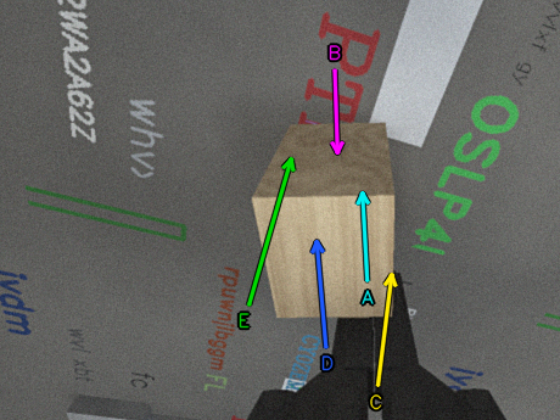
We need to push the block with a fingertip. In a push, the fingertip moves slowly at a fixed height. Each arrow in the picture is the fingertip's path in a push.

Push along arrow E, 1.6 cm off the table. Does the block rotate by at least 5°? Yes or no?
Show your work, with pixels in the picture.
The push goes from [249, 304] to [291, 159].
In the picture, it goes mostly up.
The center of mass is at [336, 211]. Projected to the push's height, it's at [337, 200].
The push's line passes left of the center of mass.
Pushing up, left of the center of mass, turns it clockwise.
Answer: Yes
